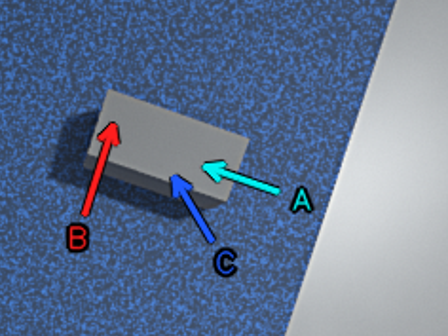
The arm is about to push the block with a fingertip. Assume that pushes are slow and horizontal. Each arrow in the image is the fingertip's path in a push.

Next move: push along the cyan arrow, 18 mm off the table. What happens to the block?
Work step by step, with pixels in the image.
The push goes from [277, 191] to [206, 166].
In the image, it goes mostly left.
The center of mass is at [161, 153].
The push's line passes through the center of mass.
Pushing left, through the center of mass, slides it with almost no turn.
Answer: It slides along with almost no turn.
